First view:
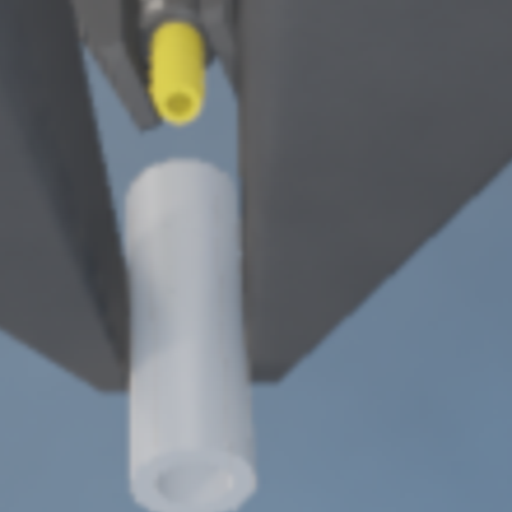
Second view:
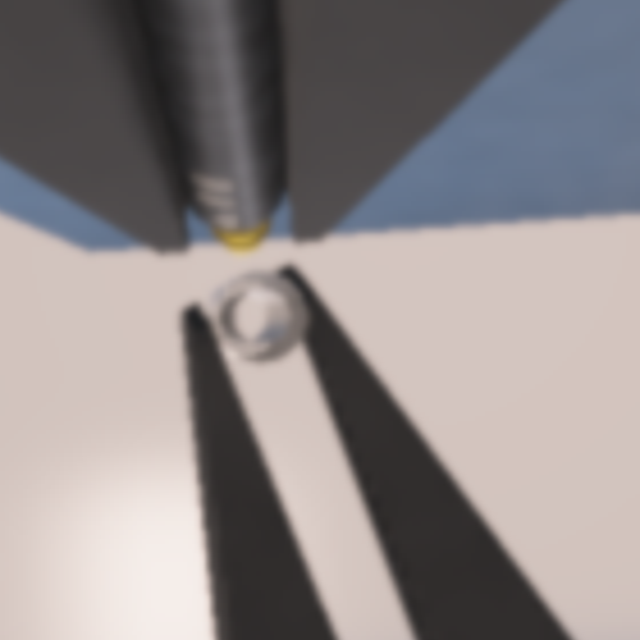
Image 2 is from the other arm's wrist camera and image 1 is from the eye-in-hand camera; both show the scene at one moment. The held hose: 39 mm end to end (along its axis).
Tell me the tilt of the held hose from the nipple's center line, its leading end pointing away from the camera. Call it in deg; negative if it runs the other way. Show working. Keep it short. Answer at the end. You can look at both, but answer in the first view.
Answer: Leading end at (182, 197)
30 mm back along its center line: (190, 411)
If it were straight, that would be at (188, 354)
The difference has a component of 64.1 px away from the camera
At about 8.07 px/mm, that's 64.1 / 8.07 = 7.9 mm
Its tail end leans asin(7.9 / 30) = 15° that way, so its leading end points towards the camera
=> -15

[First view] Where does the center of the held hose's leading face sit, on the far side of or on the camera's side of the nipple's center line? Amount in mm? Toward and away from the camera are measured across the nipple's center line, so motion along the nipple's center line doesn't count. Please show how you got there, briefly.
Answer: The first view: leading end at (182, 197), nipple at (179, 103)
The second view: leading end at (262, 316), nipple at (242, 231)
Let g be the gap along the axis, d the offset away from the first view's camera, and s the offset to the right in the first view
s ≈ 0.1 mm
In the first view it looks 10.4 mm out along the axis: 0.46 g + 0.89 d = 10.4
In the second view it looks 11.6 mm out along the axis: 0.3 g - 0.91 d - 0.28 s = 11.6
Solving: g = 28.9 mm, d = -3.3 mm
=> Camera's side, 3.3 mm
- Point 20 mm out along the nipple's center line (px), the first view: (181, 181)
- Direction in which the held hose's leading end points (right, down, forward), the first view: [-0.09, -0.77, 0.63]
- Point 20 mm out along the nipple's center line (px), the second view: (249, 278)
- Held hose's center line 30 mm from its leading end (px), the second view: (246, 317)
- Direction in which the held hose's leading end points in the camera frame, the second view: [0.17, -0.08, -0.98]
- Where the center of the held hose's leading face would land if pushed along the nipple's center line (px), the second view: (254, 254)
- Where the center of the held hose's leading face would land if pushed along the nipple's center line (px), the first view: (179, 82)
